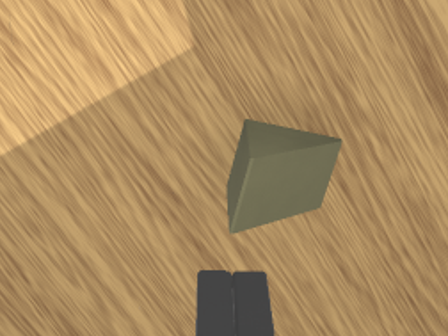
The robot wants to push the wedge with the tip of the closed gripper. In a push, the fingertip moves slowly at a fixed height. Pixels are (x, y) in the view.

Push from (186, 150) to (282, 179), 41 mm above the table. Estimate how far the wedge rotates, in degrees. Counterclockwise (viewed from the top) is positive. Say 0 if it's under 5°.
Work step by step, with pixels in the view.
In the view, it goes mostly right.
The center of mass is at (271, 174). Projected to the push's height, it's at (276, 195).
The push's line passes above the center of mass.
Pushing right, above the center of mass, turns it clockwise.
Answer: -20
